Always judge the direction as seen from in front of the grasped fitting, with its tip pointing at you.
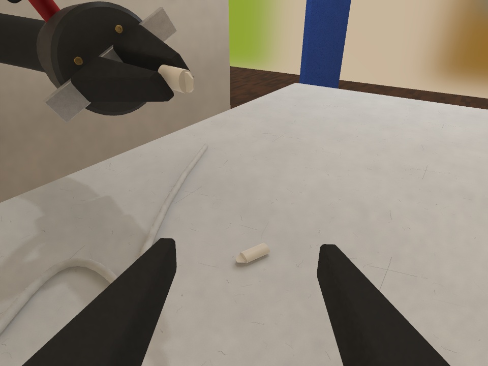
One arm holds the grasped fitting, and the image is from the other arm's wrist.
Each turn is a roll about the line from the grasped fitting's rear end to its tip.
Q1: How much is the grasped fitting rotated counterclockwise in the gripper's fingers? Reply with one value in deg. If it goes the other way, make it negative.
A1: -30
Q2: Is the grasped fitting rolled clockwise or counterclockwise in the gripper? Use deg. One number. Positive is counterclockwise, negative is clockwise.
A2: -30
